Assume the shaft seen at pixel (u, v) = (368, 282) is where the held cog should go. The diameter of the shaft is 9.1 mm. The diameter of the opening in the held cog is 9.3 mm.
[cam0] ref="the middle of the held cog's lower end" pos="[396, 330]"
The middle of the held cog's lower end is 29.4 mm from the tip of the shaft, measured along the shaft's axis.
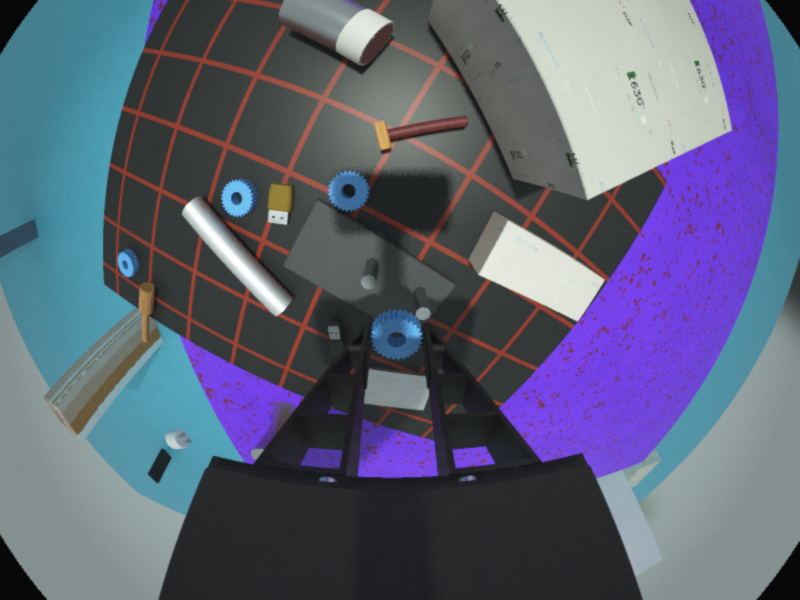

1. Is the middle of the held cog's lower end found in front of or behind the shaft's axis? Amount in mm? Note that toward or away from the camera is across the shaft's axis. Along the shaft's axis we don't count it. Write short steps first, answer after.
Leading end at [396, 330], shaft at [368, 282]
Gap along the axis ≈ 29.4 mm
Pushed straight on, it lands at [396, 303]
Its miss has a component of 18.3 px away from the viewer
Scale that way ≈ 1.5 px/mm
Offset = 18.3 / 1.5 = 12.2 mm
Final answer: Behind, 12.2 mm
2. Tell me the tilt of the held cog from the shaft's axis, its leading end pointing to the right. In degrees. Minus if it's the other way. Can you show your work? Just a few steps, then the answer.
Leading end at [396, 330]
10 mm back along its center line: [396, 341]
If it were straight, that would be at [396, 341]
The difference has a component of 0.0 px to the right
At about 2.04 px/mm, that's 0.0 / 2.04 = 0.0 mm
Its tail end leans asin(0.0 / 10) = 0° that way
Final answer: 0
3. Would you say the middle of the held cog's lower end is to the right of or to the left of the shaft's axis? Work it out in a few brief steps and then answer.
Leading end at [396, 330], shaft at [368, 282]
Gap along the axis ≈ 29.4 mm
Pushed straight on, it lands at [396, 303]
Its miss has a component of 29.8 px to the right
Scale that way ≈ 1.68 px/mm
Offset = 29.8 / 1.68 = 17.7 mm
Final answer: Right
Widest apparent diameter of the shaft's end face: 15 px
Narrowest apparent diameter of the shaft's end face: 14 px
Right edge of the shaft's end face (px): [376, 283]
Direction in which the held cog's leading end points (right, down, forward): [-0.02, -0.46, 0.89]
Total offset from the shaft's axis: 21.5 mm
